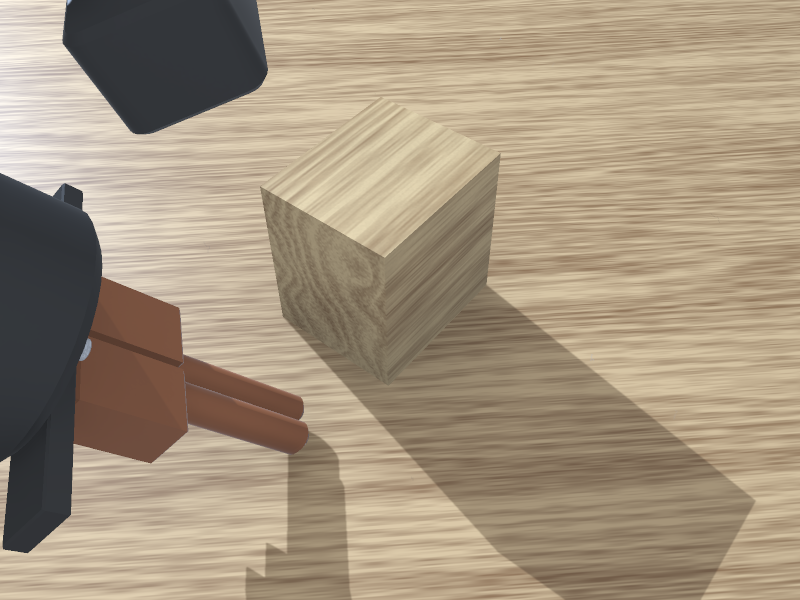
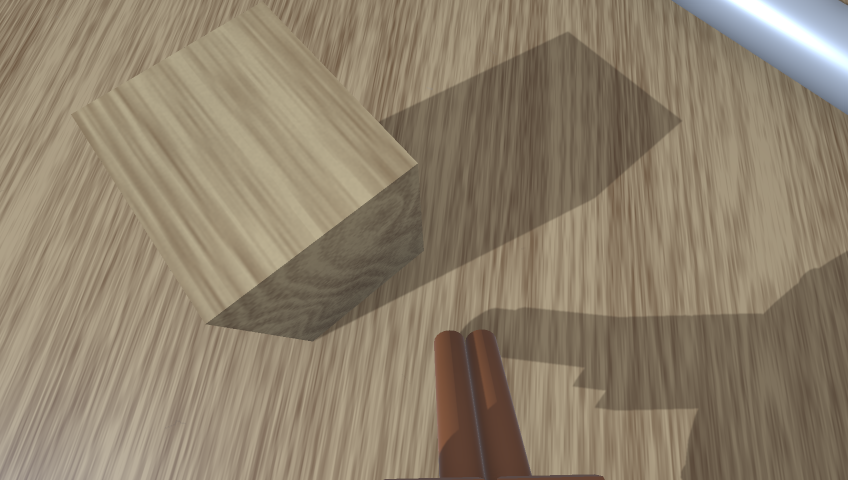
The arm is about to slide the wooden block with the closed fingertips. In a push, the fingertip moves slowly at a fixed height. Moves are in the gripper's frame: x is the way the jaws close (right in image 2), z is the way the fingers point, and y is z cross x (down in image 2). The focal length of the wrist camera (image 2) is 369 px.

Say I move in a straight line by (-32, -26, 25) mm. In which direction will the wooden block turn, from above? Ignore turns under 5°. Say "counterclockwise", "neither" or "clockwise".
counterclockwise

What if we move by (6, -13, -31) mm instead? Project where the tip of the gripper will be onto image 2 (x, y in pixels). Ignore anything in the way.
(511, 391)

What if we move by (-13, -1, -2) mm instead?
(422, 343)
